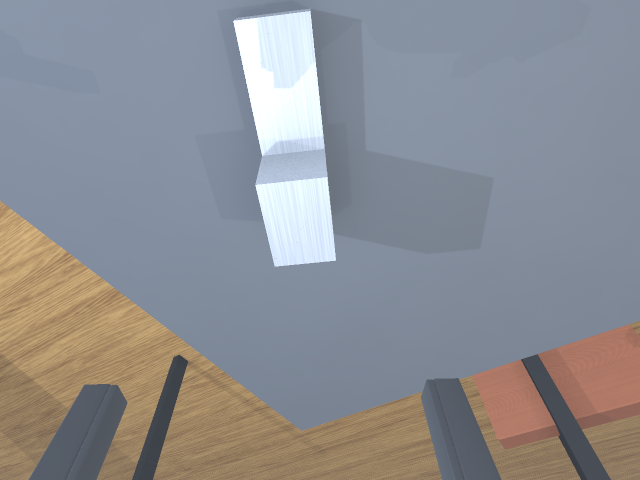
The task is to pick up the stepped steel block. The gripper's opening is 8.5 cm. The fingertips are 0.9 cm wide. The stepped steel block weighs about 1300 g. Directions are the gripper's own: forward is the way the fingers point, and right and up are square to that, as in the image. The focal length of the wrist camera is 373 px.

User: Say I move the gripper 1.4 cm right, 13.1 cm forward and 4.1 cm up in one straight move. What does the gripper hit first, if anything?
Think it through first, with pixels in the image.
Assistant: Path of the gripper's tip: (275, 390) to (317, 104)
Height above the table: 17.8 cm to 4.7 cm
Nothing is in the way.
Answer: Nothing
